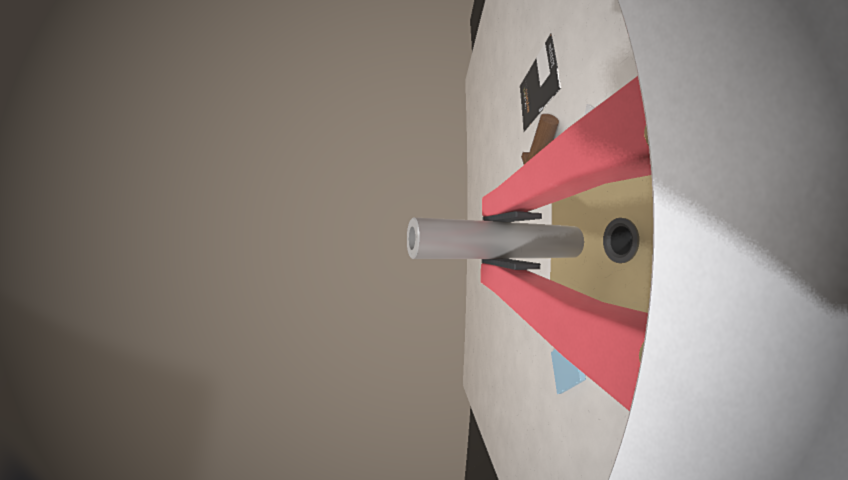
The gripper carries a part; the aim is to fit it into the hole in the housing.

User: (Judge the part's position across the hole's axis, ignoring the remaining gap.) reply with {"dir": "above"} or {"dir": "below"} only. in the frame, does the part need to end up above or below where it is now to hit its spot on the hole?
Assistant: {"dir": "above"}
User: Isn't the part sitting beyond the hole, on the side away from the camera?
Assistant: Yes
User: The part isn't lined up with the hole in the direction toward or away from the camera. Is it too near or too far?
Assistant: Too far
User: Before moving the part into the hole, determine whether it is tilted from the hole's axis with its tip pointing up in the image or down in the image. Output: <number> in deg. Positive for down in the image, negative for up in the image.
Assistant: 0
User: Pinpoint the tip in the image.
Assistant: [573, 241]
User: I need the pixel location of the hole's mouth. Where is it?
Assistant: [619, 240]
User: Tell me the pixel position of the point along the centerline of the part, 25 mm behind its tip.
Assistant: [535, 241]
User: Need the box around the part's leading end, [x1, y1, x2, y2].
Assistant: [562, 226, 584, 257]
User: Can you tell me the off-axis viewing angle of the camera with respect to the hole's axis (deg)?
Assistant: 37
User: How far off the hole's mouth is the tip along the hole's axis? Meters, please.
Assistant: 0.038 m
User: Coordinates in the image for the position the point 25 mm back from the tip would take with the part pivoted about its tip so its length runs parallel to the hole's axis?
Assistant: [535, 241]
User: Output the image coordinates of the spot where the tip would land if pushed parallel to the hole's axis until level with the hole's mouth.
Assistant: [616, 243]
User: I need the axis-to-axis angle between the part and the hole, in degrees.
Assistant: 0
